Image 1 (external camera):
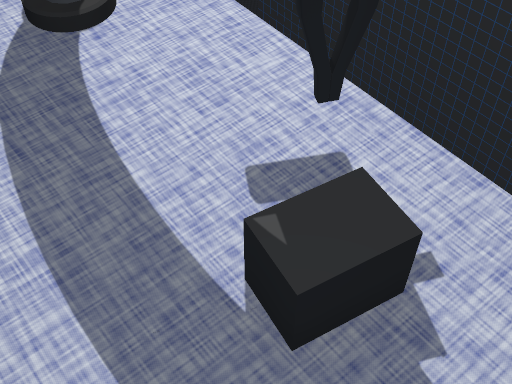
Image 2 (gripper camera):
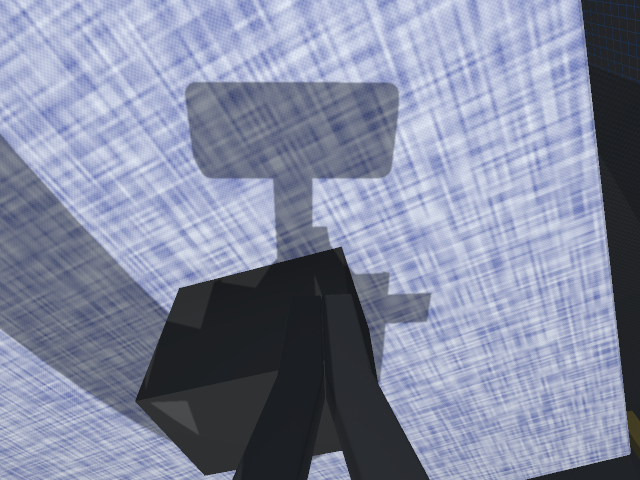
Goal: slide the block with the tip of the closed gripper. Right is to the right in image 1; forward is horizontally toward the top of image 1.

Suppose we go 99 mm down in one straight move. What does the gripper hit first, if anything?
The table
